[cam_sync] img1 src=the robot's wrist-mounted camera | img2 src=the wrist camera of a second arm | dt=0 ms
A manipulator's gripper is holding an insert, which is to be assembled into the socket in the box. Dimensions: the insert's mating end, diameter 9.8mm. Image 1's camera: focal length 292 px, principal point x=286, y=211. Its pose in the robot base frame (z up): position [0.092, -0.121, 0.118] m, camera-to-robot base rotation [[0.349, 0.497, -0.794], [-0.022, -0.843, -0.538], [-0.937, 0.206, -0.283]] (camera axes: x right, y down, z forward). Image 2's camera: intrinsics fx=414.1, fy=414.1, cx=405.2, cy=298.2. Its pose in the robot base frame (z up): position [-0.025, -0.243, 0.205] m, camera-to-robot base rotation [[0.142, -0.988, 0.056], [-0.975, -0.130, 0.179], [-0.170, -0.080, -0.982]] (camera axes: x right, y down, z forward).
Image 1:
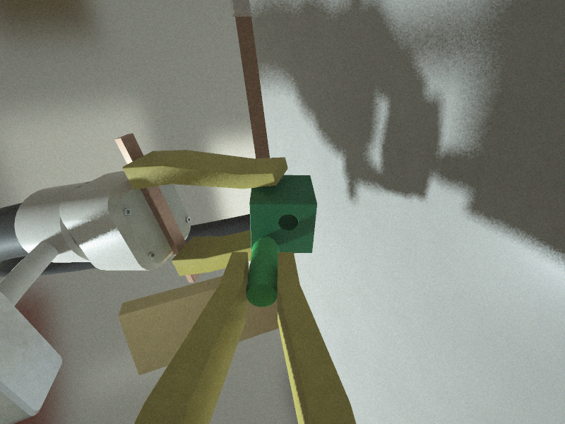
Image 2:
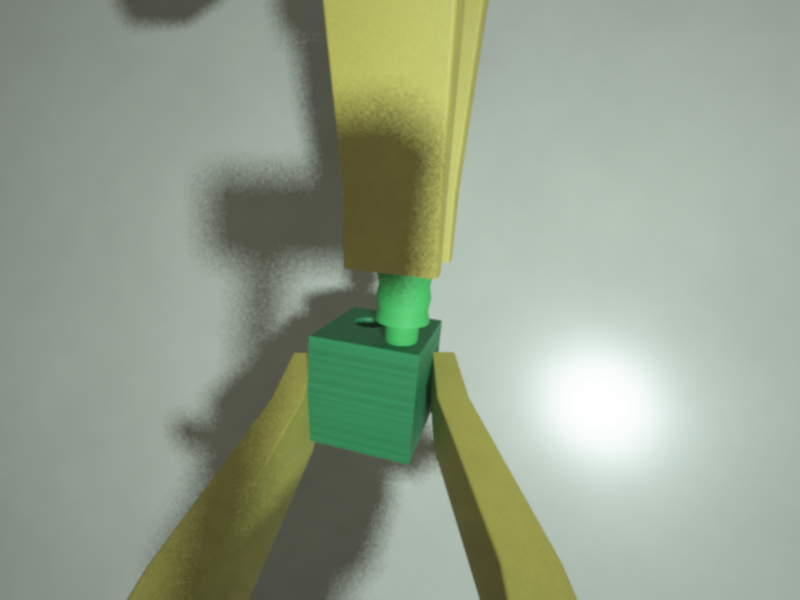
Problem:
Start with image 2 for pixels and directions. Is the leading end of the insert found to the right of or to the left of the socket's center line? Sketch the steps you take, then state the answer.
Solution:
Tip at x=400, y=339, socket at x=370, y=322
Gap along the axis ≈ 0.3 mm
Pushed straight in, it lands at x=400, y=340
Its miss has a component of 31.5 px to the right
Scale that way ≈ 3.26 px/mm
Offset = 31.5 / 3.26 = 9.7 mm
Answer: right

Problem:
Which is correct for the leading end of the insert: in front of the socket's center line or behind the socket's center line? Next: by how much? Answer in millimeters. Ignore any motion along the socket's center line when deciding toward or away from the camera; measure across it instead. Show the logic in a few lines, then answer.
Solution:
Image 2: tip at x=400, y=339, socket at x=370, y=322
Image 1: tip at x=266, y=243, socket at x=288, y=222
Let g be the gap along the axis, d the offset away from image 2's camera, and s the offset to the right in image 2
s ≈ 9.7 mm
In image 2 it looks -4.5 mm out along the axis: 0.95 g + 0.31 d - 0.01 s = -4.5
In image 1 it looks -12.9 mm across the axis (right is positive): 0.98 d + 0.19 s = -12.9
Solving: g = 0.3 mm, d = -15.0 mm
Answer: in front, 15.0 mm

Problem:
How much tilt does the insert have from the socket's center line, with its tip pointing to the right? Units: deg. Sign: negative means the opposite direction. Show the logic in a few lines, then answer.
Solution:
Tip at x=400, y=339
10 mm back along its center line: x=403, y=307
If it were straight, that would be at x=403, y=306
The difference has a component of 0.8 px to the left
At about 3.52 px/mm, that's 0.8 / 3.52 = 0.2 mm
Its rear end leans asin(0.2 / 10) = 1° that way, so its tip points to the right
Answer: 1

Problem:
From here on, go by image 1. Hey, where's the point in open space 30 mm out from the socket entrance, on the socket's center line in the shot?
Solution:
x=291, y=261

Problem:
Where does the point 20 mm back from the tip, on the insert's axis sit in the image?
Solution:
x=264, y=268

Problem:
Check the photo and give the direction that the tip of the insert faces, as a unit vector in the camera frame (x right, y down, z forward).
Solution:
[0.00, -0.53, 0.85]

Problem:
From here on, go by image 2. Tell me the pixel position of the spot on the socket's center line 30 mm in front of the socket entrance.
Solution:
x=376, y=229

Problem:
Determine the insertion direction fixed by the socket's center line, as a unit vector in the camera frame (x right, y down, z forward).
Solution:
[-0.08, 0.96, 0.25]

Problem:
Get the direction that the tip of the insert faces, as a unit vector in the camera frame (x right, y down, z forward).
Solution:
[-0.06, 0.96, 0.28]

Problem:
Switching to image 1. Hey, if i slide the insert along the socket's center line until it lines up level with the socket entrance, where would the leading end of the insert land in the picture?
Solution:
x=266, y=242
